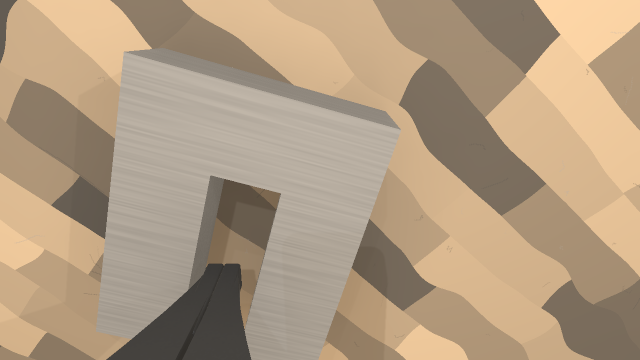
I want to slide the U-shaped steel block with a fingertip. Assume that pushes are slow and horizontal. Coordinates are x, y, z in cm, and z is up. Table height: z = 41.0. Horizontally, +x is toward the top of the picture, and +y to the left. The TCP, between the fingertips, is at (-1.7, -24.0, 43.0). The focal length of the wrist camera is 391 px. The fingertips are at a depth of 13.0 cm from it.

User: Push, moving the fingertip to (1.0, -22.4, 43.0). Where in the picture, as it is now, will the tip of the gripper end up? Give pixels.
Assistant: (168, 198)

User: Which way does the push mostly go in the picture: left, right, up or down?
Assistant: up

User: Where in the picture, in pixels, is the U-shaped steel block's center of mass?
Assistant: (243, 212)

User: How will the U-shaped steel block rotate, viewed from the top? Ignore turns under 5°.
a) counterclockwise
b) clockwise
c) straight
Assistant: b
